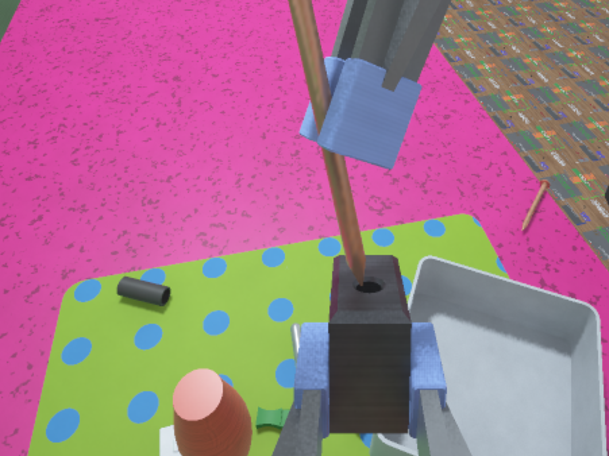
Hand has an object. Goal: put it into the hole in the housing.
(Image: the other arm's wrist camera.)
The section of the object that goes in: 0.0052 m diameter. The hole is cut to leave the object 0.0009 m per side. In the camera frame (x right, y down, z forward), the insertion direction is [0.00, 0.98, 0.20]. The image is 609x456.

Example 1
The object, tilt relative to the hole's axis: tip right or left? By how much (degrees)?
11° right
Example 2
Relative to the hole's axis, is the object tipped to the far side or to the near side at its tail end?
Near side
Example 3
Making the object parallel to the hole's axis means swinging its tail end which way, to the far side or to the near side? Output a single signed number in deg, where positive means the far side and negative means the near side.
6
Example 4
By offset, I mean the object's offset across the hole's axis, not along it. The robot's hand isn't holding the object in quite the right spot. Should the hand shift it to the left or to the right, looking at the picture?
It should shift it to the right.
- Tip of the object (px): (361, 285)
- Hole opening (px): (368, 284)
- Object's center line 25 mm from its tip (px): (343, 201)
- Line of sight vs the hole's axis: 61°
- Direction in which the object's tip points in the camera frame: [0.19, 0.94, 0.29]
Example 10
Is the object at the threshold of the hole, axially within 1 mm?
Yes
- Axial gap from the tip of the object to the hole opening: 0.2 mm
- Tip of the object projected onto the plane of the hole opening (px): (361, 286)
